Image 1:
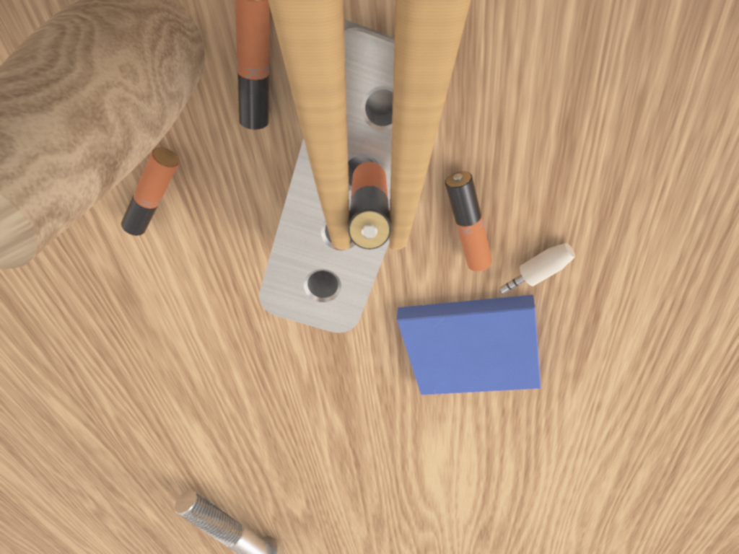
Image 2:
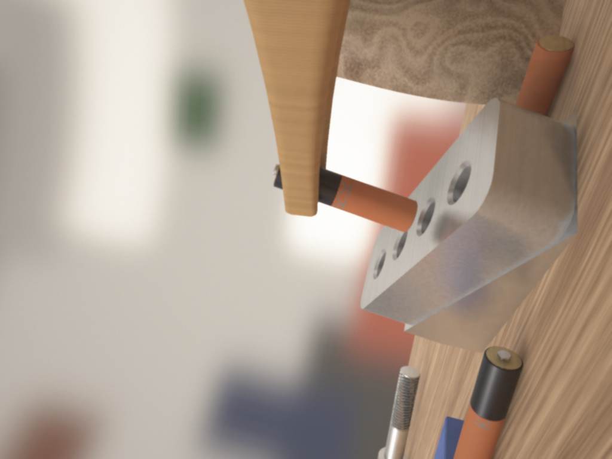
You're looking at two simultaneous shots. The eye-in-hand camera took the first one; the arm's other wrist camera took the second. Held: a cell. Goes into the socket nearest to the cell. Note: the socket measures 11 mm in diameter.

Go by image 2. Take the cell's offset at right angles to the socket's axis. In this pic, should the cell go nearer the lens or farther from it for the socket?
Farther

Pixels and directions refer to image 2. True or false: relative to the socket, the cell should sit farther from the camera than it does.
True
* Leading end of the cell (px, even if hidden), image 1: [369, 178]
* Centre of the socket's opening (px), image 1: [360, 173]
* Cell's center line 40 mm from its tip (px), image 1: [369, 224]
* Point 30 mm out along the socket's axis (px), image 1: [359, 204]
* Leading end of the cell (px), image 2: [411, 217]
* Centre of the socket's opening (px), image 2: [425, 216]
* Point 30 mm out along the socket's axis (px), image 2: [337, 185]
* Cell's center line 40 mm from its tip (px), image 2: [290, 174]
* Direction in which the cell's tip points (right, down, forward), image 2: [0.94, 0.33, 0.06]
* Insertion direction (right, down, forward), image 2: [0.94, 0.33, 0.06]
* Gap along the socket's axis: 5.0 mm
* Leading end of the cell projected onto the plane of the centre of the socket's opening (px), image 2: [425, 222]
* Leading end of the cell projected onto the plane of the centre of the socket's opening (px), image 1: [369, 173]
